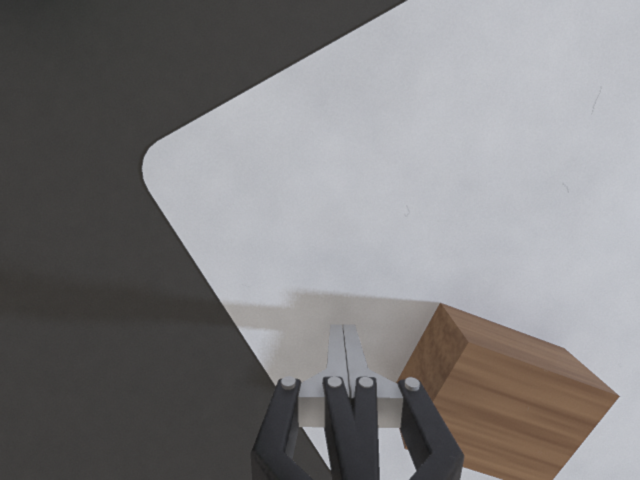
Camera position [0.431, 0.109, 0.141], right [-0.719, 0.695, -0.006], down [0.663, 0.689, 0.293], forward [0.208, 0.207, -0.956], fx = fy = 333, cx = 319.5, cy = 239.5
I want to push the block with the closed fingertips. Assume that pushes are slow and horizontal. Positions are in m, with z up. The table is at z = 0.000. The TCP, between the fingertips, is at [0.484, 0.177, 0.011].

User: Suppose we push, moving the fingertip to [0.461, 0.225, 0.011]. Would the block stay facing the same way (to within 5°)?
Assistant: Yes

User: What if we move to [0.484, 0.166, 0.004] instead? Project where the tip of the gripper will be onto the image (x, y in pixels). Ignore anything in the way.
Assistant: [325, 313]

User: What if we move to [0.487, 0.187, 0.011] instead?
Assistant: [351, 354]
